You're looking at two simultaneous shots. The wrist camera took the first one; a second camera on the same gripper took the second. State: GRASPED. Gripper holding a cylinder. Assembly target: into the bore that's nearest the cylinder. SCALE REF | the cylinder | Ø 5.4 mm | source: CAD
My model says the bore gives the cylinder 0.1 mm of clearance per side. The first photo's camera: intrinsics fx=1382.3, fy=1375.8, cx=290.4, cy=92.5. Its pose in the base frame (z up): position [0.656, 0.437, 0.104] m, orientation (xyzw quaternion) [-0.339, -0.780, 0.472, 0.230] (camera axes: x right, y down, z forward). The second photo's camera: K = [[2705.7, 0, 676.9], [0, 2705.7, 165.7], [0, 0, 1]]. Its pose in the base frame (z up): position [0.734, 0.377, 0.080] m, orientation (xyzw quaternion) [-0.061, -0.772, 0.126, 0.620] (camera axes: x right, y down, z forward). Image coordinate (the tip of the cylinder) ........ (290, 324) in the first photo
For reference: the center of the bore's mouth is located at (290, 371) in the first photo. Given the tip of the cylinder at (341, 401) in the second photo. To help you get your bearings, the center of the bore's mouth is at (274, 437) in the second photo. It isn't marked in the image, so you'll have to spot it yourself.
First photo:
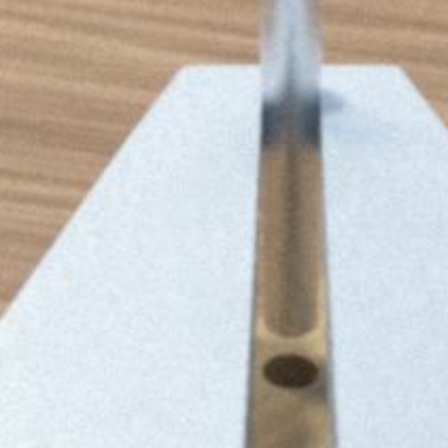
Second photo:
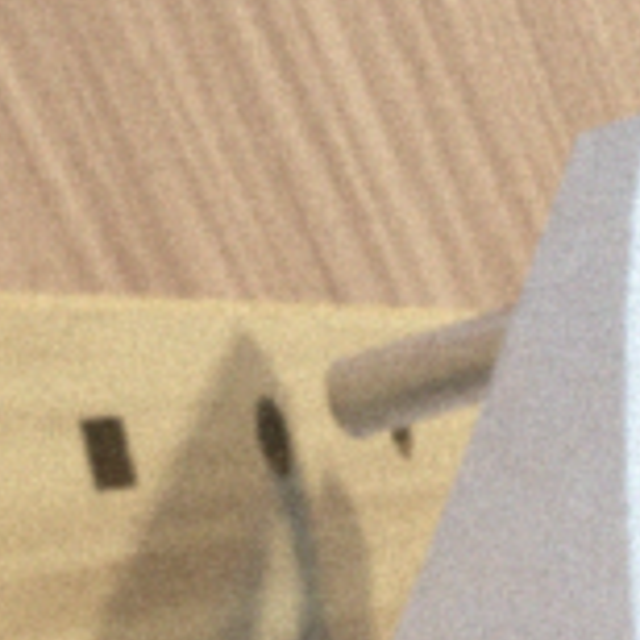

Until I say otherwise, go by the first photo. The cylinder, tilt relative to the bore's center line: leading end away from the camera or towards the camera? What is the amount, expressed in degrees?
0 degrees
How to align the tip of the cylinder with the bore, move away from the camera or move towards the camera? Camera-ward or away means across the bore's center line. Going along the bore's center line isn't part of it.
towards
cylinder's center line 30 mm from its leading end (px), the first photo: (290, 50)
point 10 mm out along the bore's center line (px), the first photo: (294, 288)
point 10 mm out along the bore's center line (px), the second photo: (419, 397)
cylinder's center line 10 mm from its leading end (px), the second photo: (484, 357)
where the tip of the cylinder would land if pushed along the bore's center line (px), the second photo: (276, 419)
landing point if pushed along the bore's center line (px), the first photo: (289, 361)
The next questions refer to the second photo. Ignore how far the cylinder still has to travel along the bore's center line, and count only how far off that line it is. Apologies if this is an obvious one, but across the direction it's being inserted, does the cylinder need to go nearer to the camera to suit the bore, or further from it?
nearer
